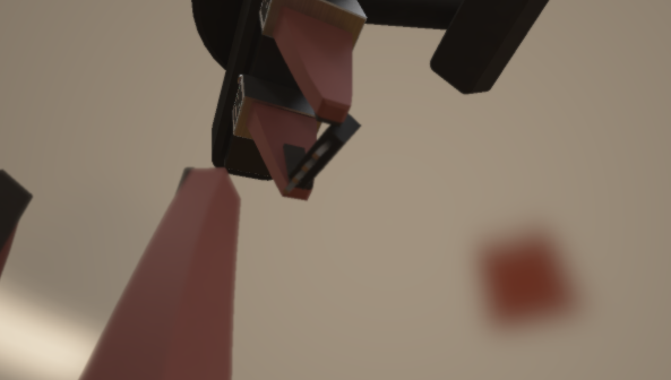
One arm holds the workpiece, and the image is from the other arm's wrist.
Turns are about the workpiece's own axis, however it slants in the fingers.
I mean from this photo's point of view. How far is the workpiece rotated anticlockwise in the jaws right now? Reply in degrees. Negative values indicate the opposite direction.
-14
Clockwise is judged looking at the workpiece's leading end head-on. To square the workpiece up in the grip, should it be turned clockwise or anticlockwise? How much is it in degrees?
14° anticlockwise
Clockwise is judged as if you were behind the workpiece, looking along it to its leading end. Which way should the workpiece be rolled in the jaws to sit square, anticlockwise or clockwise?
clockwise
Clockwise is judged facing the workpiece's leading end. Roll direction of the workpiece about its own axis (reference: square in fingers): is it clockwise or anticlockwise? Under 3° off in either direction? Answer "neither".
clockwise
